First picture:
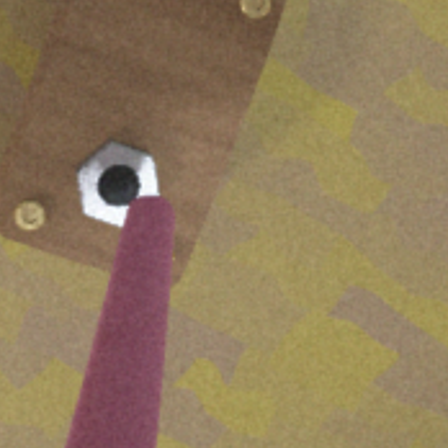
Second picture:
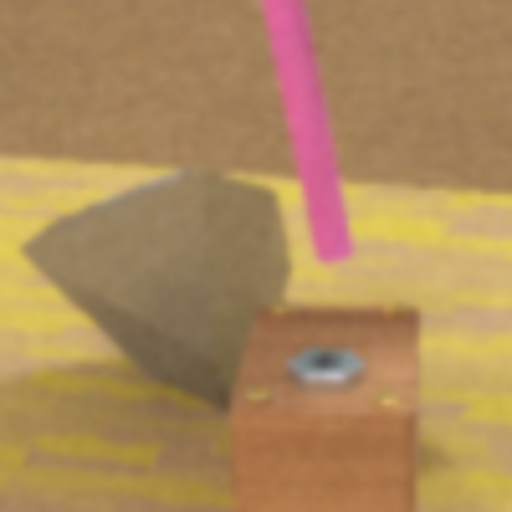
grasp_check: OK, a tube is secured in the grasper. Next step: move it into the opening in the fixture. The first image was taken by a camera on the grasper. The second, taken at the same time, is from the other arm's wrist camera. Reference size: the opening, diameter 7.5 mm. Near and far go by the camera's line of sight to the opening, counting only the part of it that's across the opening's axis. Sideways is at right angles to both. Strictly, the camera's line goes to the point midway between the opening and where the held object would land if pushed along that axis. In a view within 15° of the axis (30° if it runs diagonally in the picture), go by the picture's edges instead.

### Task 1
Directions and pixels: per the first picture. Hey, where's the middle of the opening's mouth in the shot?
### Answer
(118, 186)
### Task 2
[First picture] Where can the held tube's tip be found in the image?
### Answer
(150, 218)
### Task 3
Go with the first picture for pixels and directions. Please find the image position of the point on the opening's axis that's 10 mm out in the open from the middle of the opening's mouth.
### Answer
(126, 200)
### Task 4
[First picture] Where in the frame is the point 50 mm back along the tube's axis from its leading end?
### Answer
(123, 381)
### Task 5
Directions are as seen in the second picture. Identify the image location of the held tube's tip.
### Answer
(335, 254)
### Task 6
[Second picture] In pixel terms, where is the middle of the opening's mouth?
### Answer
(326, 361)
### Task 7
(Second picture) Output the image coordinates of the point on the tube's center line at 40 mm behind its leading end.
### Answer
(294, 54)
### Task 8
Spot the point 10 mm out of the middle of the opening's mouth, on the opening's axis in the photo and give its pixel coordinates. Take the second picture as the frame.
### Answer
(326, 312)
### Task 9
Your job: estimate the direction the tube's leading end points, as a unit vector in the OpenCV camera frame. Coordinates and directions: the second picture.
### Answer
[0.20, 0.88, 0.43]
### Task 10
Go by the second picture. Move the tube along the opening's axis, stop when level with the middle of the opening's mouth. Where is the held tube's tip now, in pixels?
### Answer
(335, 360)
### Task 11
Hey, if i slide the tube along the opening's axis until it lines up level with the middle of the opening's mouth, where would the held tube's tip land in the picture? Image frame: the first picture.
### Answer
(130, 184)
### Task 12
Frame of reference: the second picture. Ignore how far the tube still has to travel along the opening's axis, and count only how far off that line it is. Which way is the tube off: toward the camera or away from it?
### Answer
Away from the camera, 0.7 mm.
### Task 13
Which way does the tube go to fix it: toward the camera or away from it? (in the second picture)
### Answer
Toward the camera, 0.7 mm.
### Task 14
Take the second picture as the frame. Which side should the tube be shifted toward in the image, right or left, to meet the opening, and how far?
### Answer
Left, 1.7 mm
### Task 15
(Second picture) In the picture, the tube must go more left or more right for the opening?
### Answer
More left
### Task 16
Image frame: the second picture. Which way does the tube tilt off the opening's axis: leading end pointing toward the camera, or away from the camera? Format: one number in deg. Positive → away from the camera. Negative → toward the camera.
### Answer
+5.9
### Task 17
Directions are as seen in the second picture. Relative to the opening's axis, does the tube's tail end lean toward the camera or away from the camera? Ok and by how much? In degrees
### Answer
toward, 5.9 degrees
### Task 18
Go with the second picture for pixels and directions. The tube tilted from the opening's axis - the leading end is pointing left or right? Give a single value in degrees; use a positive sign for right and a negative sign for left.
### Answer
+10.2
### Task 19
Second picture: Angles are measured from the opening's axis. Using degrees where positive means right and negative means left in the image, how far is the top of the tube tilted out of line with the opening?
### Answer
-10.2°
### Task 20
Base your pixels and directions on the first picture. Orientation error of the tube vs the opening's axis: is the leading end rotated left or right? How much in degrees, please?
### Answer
right, 11.3 degrees
